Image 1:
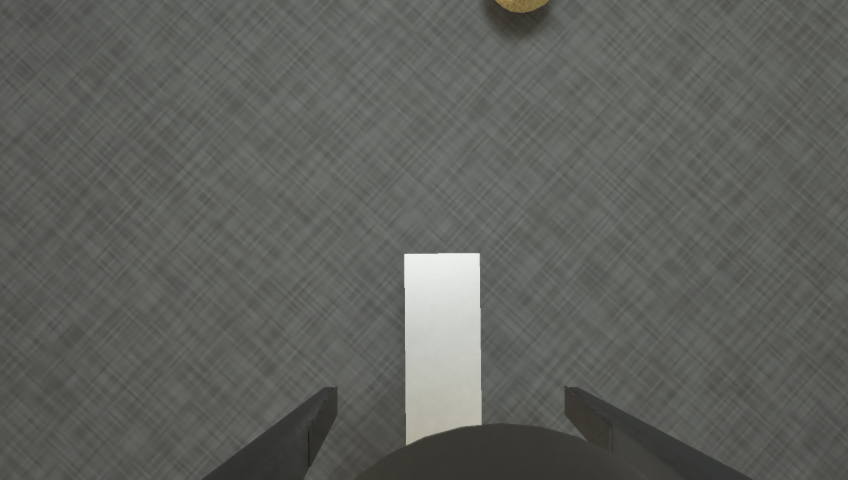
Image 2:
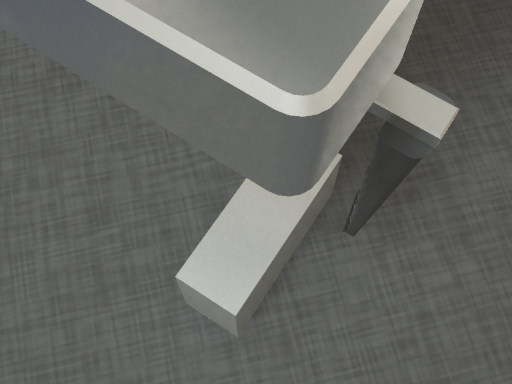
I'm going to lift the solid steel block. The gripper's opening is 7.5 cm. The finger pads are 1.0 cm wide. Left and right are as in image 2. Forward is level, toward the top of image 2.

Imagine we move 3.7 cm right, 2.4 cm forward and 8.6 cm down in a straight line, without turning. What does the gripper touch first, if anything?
The table
